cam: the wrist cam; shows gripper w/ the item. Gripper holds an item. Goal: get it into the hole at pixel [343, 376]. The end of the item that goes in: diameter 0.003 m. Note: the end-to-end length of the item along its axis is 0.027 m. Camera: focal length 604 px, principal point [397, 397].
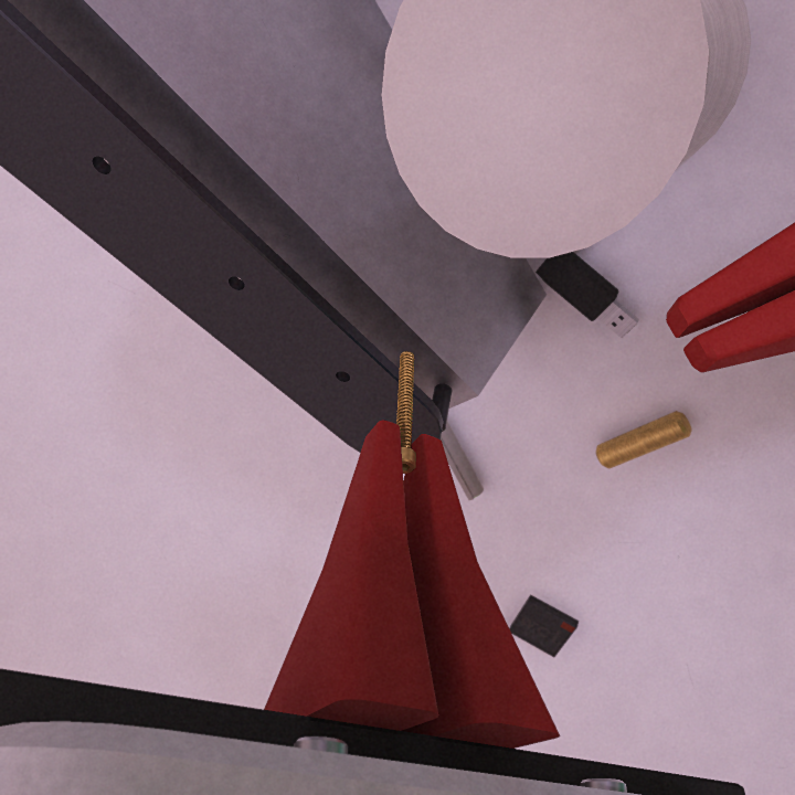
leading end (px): [407, 355]
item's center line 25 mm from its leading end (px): [402, 459]
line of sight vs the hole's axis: 48°
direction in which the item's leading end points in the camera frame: [0.04, -0.77, 0.63]
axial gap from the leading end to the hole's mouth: 10.4 mm
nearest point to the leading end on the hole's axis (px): [332, 408]
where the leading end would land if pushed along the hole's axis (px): [415, 323]
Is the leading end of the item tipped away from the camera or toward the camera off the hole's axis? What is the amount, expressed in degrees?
toward, 1°
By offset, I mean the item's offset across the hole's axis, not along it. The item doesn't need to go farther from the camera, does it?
Yes, it does.
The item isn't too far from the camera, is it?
No, it isn't.
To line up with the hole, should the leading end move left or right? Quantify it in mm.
left, 12.2 mm
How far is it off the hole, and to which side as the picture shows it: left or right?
12.2 mm to the right
